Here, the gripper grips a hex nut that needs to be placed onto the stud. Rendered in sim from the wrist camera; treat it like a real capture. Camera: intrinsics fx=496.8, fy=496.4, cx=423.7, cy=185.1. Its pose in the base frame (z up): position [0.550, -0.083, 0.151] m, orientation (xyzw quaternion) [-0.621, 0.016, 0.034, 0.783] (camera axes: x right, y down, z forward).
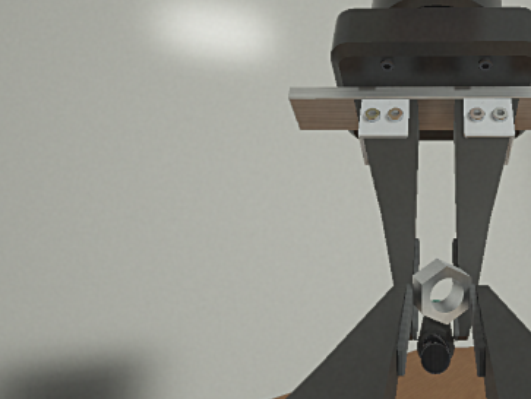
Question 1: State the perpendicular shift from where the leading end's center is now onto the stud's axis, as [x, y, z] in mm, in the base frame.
[-1.7, 1.7, -18.3]

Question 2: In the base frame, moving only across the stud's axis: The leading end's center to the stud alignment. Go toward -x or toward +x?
-x

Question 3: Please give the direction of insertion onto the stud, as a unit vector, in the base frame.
[0.00, 1.00, 0.09]

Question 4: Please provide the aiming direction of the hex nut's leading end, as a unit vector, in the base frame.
[-0.34, 0.86, 0.39]

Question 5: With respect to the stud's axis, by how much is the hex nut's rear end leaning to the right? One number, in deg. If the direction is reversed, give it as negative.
21

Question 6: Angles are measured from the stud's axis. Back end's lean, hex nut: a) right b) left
a

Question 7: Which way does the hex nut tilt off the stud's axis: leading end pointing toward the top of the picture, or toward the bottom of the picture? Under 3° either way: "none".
up

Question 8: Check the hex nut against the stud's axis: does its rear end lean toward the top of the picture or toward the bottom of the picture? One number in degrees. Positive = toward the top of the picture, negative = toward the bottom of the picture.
-16

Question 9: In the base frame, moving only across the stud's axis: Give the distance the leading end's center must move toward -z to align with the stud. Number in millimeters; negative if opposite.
18

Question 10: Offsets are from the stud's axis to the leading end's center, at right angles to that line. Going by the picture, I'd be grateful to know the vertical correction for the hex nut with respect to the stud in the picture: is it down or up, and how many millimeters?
Down, 18 mm

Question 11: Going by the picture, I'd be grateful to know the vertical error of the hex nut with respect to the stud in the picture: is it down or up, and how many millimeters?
Up, 18 mm

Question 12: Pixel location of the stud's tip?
(435, 358)

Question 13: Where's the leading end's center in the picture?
(436, 285)

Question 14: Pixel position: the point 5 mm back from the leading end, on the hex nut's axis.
(444, 292)

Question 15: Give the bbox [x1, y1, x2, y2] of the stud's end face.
[420, 343, 450, 374]

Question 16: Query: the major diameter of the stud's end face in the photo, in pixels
31

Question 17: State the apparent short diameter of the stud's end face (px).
30

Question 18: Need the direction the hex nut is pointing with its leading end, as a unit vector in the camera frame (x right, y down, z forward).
[-0.34, -0.16, 0.93]

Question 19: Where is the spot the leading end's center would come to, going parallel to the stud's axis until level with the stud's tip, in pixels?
(436, 285)

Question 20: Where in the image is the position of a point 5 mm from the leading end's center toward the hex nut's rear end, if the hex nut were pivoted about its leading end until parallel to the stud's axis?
(436, 287)

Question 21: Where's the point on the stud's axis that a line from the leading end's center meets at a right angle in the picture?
(435, 361)

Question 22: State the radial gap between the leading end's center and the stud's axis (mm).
18
